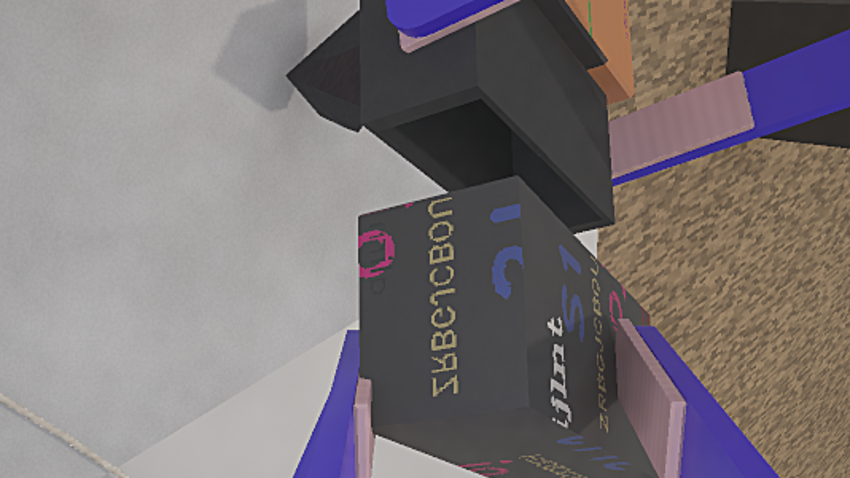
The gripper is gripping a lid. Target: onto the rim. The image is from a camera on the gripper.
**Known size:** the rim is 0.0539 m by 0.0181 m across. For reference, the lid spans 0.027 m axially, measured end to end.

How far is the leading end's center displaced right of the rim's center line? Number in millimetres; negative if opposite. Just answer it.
2.5

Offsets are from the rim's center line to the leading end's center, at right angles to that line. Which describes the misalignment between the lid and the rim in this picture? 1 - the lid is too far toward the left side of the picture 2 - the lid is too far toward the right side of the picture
2

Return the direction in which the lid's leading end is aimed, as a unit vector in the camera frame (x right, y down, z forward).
[0.00, -0.98, 0.22]

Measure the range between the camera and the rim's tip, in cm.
17.2 cm

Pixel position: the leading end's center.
(521, 269)

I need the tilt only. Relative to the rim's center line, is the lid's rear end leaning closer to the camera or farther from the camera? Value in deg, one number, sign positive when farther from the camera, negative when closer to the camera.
0

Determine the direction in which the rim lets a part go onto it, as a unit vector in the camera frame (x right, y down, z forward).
[0.00, -0.98, 0.22]

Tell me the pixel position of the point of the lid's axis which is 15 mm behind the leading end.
(526, 372)

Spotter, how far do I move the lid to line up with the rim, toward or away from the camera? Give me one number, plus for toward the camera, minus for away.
-12.2 mm

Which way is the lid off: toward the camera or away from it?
Toward the camera, 12.2 mm.

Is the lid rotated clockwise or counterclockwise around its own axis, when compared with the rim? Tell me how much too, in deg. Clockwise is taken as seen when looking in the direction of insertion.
3° clockwise

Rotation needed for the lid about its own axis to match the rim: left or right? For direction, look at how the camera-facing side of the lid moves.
left

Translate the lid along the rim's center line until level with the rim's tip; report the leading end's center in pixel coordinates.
(516, 140)

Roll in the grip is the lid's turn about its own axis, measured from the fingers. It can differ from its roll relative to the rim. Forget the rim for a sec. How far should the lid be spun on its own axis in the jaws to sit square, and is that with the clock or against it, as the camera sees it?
26 degrees with the clock

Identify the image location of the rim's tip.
(501, 179)
